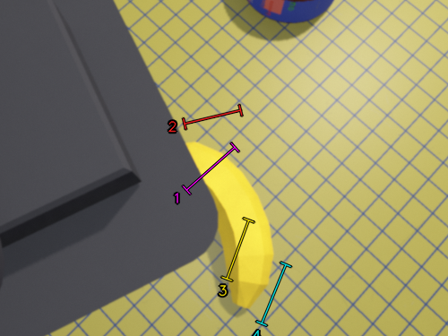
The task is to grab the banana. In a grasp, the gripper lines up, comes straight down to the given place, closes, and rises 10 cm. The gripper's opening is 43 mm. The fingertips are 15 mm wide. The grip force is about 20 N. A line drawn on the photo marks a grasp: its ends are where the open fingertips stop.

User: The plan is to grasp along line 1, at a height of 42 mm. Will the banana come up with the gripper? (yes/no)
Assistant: no
